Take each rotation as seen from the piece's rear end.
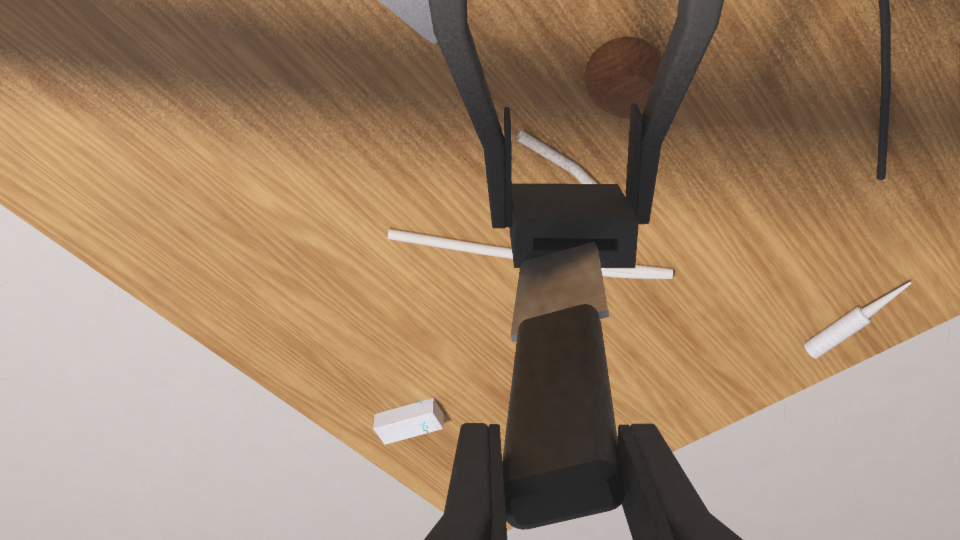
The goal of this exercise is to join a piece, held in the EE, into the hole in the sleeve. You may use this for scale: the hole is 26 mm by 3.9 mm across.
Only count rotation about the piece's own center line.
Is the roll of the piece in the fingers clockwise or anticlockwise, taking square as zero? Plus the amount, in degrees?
Anticlockwise, 18°

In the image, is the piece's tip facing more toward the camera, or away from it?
Away

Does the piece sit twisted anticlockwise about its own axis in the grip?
Yes
